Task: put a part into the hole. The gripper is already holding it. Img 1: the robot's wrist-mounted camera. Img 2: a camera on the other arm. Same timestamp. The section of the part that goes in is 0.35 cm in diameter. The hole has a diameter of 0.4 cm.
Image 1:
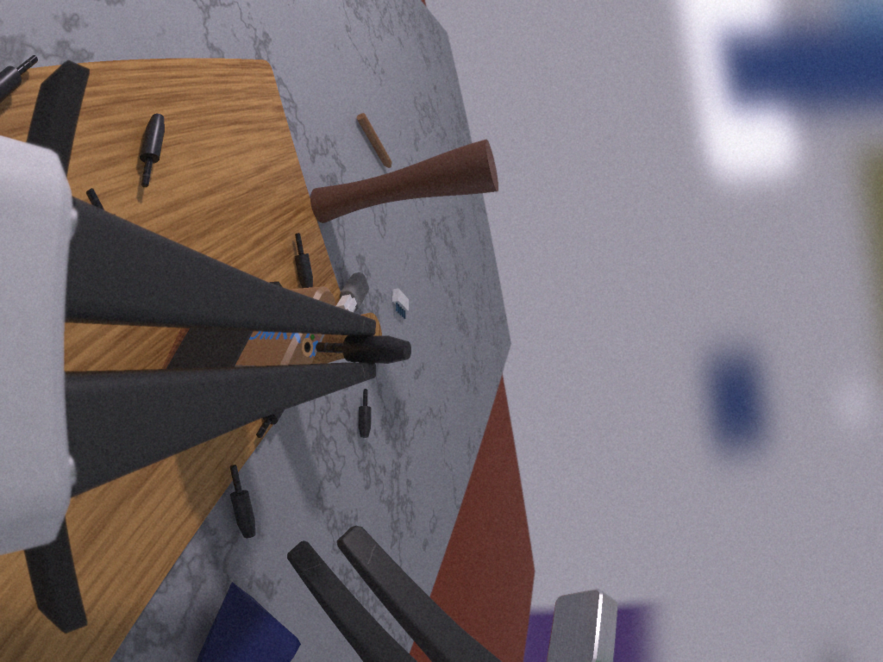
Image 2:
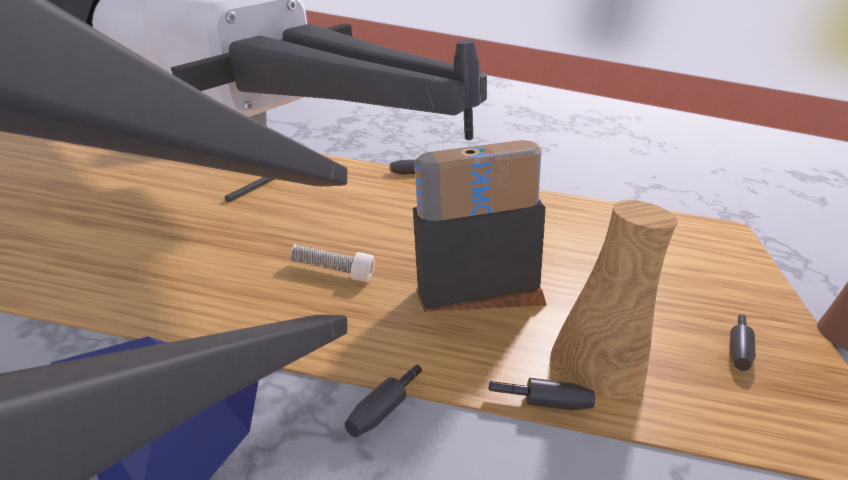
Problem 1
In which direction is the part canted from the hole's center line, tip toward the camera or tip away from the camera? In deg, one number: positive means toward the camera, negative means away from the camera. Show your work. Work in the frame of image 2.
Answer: If it were straight, the part would be seen about 69° from end-on
It's seen about 67° from end-on
Its back end leans 69 - 67 = 2° toward the camera, so its tip points away from the camera
Answer: -2
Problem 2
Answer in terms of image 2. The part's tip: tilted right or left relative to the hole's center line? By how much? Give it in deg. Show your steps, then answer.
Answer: Tip at (469, 139)
30 mm back along its center line: (466, 60)
If it were straight, that would be at (468, 59)
The difference has a component of 2.4 px left
At about 2.83 px/mm, that's 2.4 / 2.83 = 0.8 mm
Its back end leans asin(0.8 / 30) = 2° that way, so its tip points right
Answer: right, 2°
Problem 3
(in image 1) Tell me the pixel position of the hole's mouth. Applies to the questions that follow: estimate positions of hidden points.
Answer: (307, 347)
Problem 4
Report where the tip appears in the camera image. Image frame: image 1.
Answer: (317, 347)
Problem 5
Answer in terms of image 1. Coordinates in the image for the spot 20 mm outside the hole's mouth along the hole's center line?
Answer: (353, 347)
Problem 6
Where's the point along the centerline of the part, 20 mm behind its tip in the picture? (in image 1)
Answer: (364, 348)
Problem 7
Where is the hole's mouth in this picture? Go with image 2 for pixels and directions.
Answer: (470, 152)
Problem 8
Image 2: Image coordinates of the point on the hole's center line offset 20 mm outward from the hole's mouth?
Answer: (469, 101)
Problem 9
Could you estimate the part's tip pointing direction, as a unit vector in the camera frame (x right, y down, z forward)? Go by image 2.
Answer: [0.07, 0.85, 0.52]
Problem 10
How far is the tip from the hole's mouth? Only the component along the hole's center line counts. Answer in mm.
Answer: 5.1 mm
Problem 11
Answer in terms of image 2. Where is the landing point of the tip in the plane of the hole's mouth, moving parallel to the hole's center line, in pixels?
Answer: (469, 151)
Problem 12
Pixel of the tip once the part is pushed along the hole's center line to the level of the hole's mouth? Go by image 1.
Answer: (306, 347)
